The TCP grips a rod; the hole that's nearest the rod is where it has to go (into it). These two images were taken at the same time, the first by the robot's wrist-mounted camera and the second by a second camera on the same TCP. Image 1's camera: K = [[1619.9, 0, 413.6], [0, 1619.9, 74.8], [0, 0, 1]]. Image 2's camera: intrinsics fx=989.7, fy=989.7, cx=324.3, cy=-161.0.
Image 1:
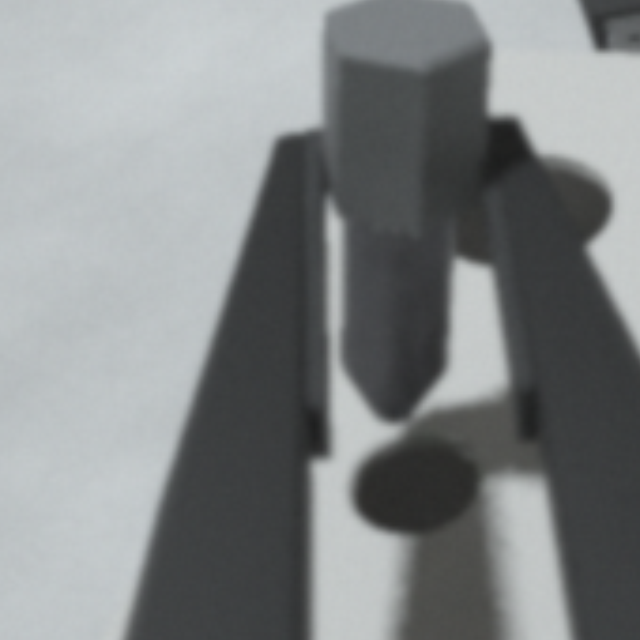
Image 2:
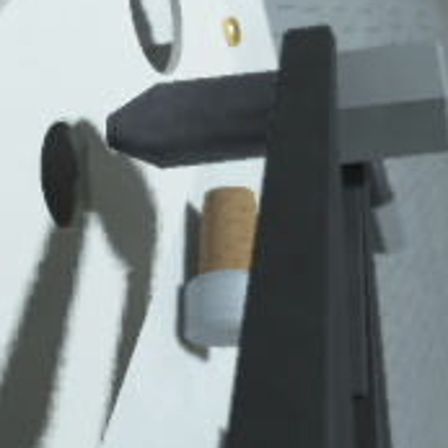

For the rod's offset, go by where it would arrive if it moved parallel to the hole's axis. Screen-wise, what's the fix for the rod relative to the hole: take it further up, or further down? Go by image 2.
Take it further down on the screen.
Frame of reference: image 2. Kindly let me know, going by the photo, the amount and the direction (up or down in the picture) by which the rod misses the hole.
Up, 4.0 mm
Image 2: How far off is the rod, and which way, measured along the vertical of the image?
4.0 mm toward the top
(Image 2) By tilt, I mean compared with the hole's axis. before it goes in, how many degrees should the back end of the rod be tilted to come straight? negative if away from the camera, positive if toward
+11°
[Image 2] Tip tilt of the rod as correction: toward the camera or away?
As correction, the tip should be tilted 11° away from the camera.
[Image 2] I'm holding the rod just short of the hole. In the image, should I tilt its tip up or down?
Down
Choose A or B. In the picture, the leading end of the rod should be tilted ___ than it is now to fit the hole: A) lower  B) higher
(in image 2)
A
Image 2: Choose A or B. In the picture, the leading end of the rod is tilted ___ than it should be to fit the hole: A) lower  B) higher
B
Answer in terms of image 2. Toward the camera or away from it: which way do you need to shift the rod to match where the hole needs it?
Toward
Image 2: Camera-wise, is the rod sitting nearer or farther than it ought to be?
farther
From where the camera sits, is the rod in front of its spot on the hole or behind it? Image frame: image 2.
behind
